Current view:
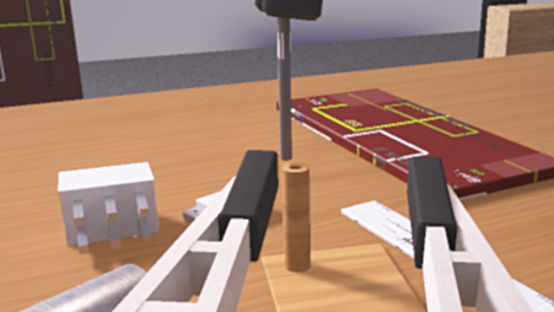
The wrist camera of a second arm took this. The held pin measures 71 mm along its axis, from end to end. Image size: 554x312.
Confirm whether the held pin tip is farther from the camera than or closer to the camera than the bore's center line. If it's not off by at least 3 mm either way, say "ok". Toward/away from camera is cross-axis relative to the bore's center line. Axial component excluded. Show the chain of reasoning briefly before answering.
Bottom at (286, 158), bore at (295, 167)
Gap along the axis ≈ 1.3 mm
Pushed straight in, it lands at (286, 161)
Its miss has a component of 5.5 px farther from the camera
Scale that way ≈ 0.91 px/mm
Offset = 5.5 / 0.91 = 6.0 mm
So: Farther
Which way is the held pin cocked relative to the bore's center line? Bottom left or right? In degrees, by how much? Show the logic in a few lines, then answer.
Bottom at (286, 158)
50 mm back along its center line: (283, 22)
If it were straight, that would be at (282, 22)
The difference has a component of 1.0 px right
At about 2.91 px/mm, that's 1.0 / 2.91 = 0.3 mm
Its top leans asin(0.3 / 50) = 0° that way
So: 0 deg
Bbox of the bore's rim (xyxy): [289, 165, 302, 169]
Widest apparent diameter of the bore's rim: 13 px
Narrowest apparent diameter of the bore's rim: 4 px
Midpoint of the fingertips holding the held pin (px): (286, 15)
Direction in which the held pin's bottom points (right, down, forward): [-0.02, 0.93, 0.38]
